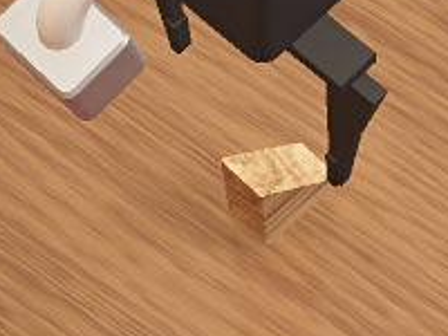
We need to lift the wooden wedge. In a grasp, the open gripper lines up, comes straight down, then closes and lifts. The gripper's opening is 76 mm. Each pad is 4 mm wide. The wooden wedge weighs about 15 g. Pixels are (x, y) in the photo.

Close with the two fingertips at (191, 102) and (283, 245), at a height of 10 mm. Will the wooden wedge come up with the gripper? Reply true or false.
true
